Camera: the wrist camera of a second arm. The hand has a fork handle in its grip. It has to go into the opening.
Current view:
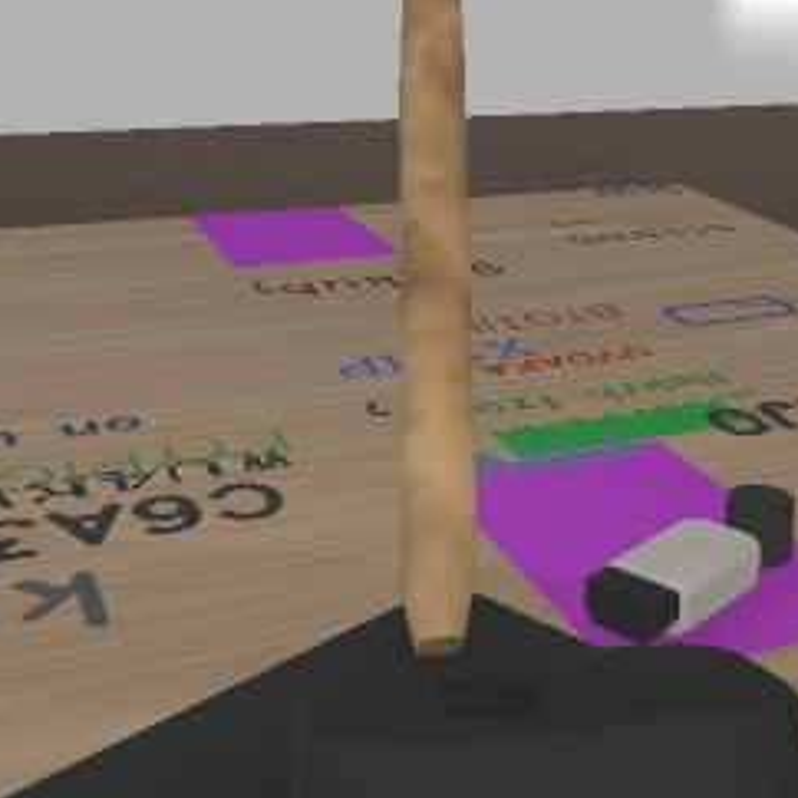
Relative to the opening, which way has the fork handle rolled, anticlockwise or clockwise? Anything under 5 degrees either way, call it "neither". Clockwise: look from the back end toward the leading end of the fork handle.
neither

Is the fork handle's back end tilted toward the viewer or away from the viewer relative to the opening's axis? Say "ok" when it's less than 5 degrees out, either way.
away
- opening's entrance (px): (488, 695)
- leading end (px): (439, 646)
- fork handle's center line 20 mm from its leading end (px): (434, 342)
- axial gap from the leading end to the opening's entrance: 3.2 mm
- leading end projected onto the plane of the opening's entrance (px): (440, 700)
